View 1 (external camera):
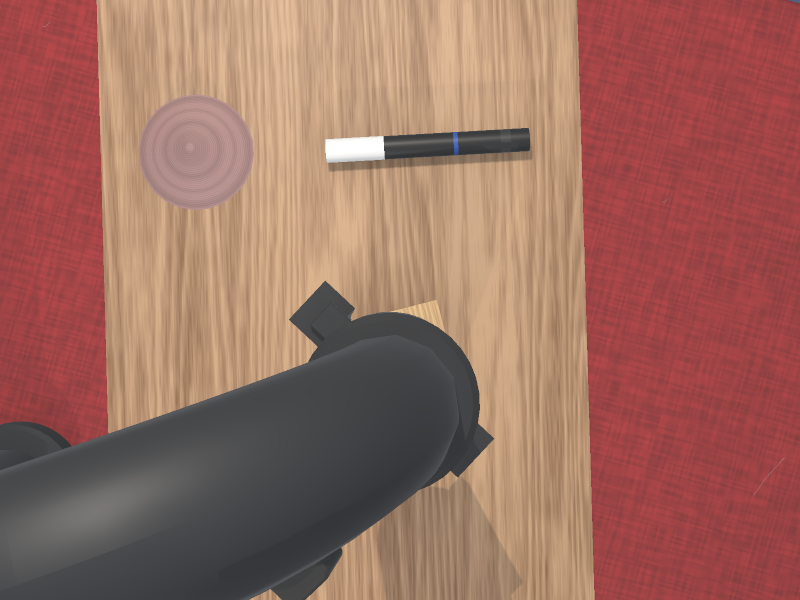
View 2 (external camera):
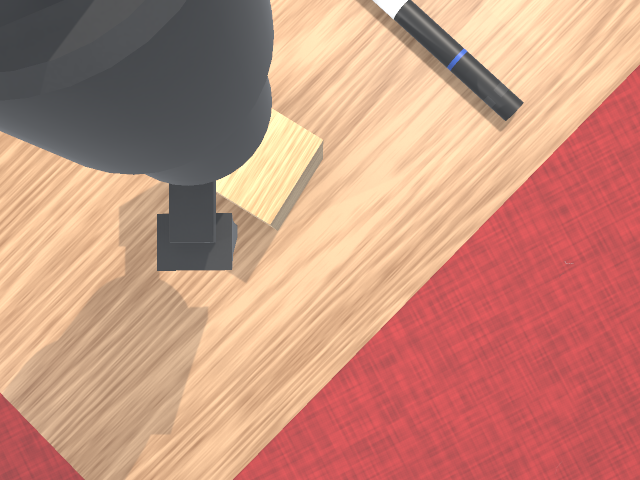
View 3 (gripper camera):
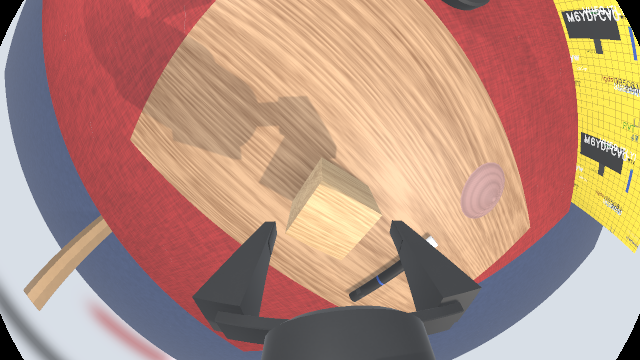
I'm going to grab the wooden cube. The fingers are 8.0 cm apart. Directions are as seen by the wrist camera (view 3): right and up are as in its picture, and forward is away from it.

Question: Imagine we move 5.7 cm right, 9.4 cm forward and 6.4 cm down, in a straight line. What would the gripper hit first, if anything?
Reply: The wooden cube

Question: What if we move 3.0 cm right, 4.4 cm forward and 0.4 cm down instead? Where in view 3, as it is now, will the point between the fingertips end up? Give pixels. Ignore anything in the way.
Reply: [363, 220]

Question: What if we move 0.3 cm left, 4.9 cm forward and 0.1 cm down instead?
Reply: [327, 216]

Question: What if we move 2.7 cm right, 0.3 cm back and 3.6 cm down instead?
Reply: [371, 275]

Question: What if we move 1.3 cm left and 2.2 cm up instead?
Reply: [315, 195]

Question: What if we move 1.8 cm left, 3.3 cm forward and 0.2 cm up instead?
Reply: [310, 216]

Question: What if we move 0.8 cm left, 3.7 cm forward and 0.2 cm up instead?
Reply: [321, 216]

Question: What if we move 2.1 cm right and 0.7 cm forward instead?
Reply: [363, 225]

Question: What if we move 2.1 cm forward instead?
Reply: [332, 221]
